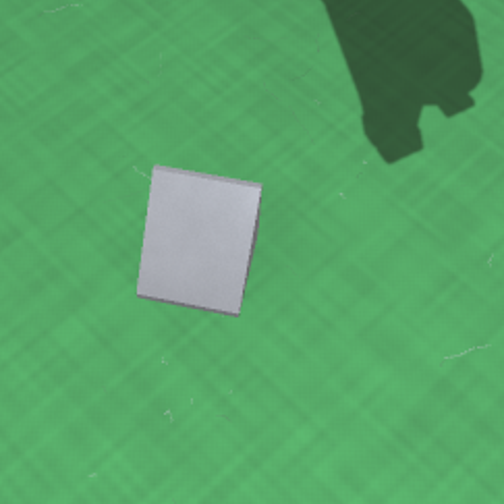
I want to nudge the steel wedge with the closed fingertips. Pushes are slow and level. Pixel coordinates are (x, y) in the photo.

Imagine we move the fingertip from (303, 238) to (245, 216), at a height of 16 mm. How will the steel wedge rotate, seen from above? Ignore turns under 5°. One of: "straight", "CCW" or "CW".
CCW
